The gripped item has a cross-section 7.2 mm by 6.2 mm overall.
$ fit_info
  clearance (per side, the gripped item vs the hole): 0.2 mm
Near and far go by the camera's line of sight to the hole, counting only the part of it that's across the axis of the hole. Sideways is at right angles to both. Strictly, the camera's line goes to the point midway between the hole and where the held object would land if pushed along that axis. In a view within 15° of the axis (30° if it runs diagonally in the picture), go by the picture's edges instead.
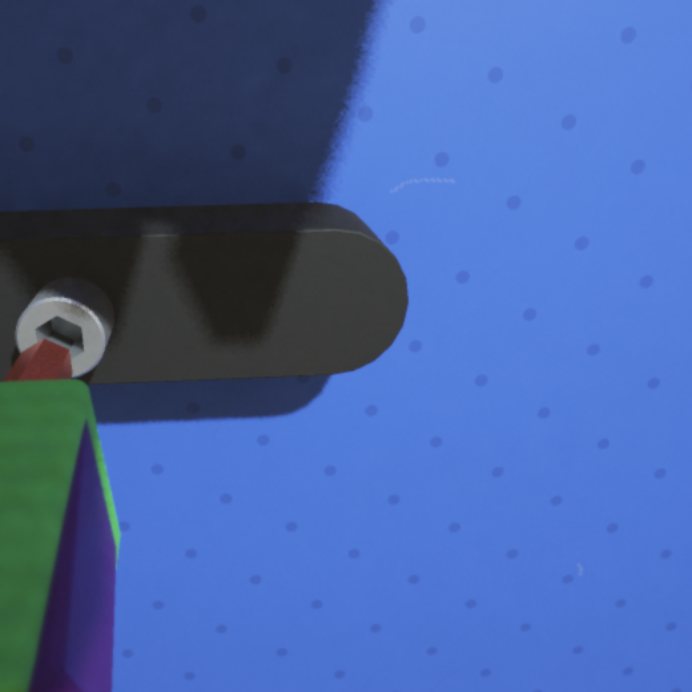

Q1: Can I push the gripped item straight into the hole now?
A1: Yes. It's lined up and straight, so guide it straight in.
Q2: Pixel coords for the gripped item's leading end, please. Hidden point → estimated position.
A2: (48, 361)
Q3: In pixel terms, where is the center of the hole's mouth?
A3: (59, 340)
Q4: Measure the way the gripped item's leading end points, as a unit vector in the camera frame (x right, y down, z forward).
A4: [-0.05, -0.35, 0.93]
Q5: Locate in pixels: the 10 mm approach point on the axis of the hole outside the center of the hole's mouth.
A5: (42, 370)
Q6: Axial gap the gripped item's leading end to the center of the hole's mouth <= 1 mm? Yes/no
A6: No
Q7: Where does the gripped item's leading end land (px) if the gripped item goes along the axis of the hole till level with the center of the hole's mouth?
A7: (60, 340)
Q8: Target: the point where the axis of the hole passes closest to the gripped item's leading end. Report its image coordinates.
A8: (48, 360)
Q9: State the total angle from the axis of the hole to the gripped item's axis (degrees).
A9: 0°
